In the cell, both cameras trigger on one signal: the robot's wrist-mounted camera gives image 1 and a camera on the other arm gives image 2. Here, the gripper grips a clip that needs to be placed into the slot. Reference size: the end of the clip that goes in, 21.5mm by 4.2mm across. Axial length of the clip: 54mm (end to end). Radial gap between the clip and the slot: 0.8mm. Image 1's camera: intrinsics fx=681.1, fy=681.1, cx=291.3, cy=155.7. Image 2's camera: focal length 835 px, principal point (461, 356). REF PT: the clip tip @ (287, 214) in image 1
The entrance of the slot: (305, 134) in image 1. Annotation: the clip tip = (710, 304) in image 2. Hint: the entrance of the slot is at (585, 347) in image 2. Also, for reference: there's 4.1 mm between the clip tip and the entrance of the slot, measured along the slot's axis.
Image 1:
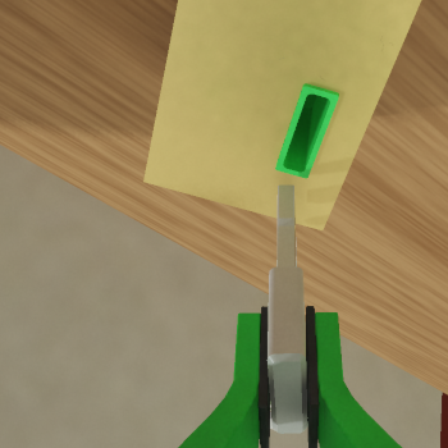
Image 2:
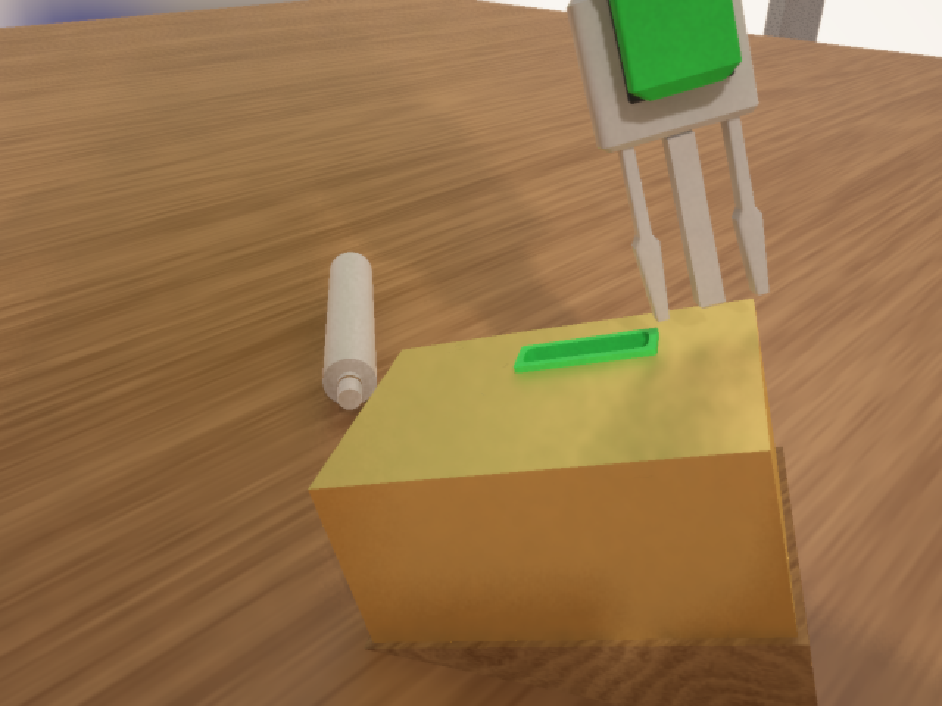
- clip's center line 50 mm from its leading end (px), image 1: (288, 382)
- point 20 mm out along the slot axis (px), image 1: (298, 186)
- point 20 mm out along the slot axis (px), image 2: (560, 245)
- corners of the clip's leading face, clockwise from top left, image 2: (652, 315), (761, 286), (770, 292), (658, 322)
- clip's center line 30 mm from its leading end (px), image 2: (676, 131)
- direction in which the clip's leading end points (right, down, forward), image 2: [0.27, 0.91, 0.31]
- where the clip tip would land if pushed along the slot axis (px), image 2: (713, 325)
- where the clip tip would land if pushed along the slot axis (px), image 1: (288, 204)
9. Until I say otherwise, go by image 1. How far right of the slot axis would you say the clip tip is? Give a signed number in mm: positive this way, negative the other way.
-2
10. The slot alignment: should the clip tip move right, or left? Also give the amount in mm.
right, 2 mm
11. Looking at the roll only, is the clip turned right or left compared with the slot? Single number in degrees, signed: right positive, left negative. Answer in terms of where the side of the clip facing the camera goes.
-17
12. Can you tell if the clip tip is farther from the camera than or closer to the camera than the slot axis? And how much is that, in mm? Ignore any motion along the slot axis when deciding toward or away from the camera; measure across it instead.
farther, 23 mm
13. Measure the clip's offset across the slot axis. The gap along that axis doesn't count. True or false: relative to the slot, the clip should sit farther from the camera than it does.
False
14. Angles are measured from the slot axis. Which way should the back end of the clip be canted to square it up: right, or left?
It should be canted left.
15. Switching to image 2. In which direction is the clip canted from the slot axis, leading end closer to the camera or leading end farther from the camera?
closer
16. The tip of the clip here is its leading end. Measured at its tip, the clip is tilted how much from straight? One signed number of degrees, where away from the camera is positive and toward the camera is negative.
-6°
